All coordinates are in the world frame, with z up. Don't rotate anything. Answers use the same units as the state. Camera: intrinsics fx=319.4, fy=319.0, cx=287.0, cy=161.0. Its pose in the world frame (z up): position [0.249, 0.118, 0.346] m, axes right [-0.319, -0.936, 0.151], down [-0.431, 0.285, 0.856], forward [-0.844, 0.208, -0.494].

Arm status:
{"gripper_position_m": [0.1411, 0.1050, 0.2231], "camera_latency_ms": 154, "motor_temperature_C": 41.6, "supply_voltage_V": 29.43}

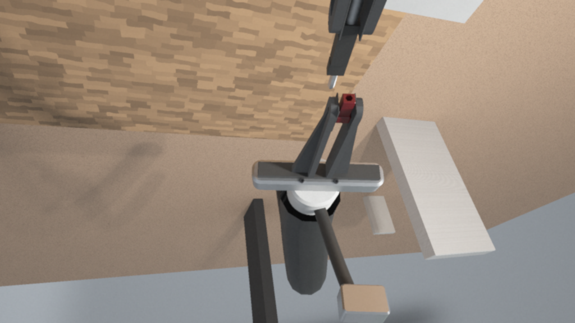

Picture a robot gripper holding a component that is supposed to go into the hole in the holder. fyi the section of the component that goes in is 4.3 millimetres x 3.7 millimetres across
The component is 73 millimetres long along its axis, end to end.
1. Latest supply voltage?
29.43 V
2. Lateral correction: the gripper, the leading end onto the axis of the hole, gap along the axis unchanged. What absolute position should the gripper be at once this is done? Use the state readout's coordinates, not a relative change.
[0.1361, 0.0933, 0.2266]
